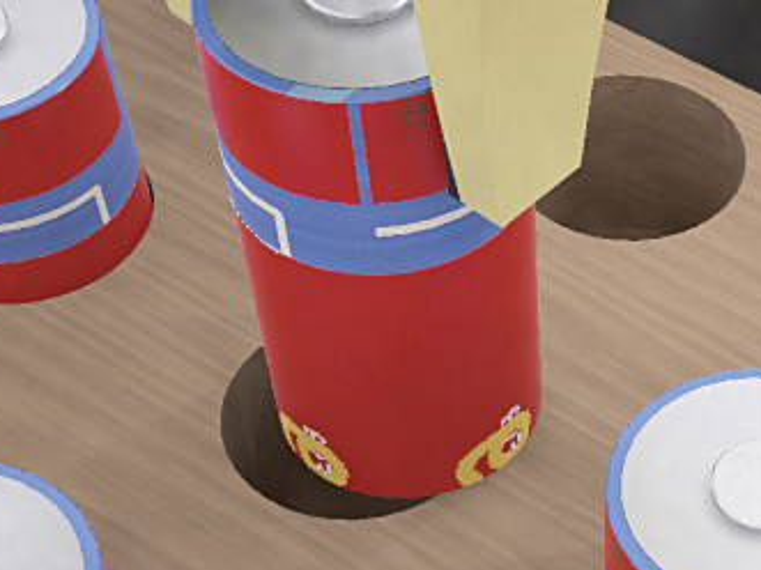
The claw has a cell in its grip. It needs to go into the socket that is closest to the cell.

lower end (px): [411, 397]
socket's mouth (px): [357, 410]
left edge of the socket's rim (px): [220, 428]
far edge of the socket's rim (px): [344, 312]
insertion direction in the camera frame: [-0.05, 0.57, 0.82]
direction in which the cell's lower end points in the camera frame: [-0.04, 0.59, 0.81]
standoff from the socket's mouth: 1 mm
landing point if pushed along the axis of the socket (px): [411, 401]
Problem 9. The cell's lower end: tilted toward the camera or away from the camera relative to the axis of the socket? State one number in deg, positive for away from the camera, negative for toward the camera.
-1
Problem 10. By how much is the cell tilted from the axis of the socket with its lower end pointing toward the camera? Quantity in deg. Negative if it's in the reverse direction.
1
